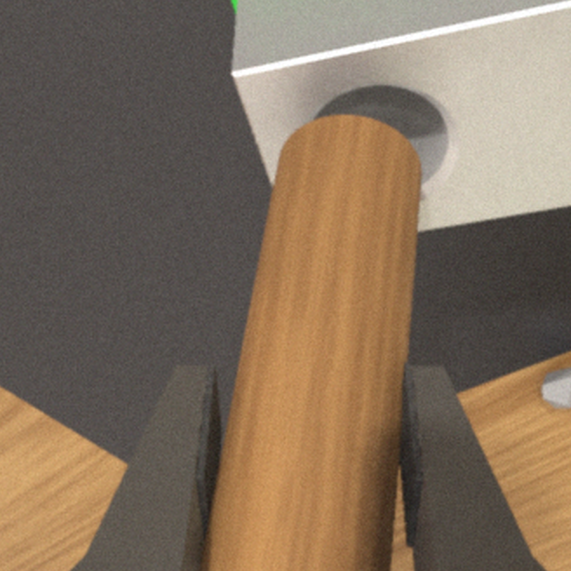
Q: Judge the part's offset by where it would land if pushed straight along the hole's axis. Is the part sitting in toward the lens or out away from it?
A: in

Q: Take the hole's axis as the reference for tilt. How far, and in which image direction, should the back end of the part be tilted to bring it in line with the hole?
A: 7.0° to the right

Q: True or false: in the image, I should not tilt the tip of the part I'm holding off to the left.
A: False

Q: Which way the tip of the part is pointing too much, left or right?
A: It points too much to the right.

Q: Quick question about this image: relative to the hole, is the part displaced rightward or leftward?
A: It's displaced leftward.

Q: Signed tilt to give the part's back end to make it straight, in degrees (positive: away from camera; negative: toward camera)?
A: -2.6°

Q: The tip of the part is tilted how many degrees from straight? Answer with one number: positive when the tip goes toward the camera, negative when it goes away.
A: +2.6°

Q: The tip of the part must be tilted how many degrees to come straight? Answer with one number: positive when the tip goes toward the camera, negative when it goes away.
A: -2.6°
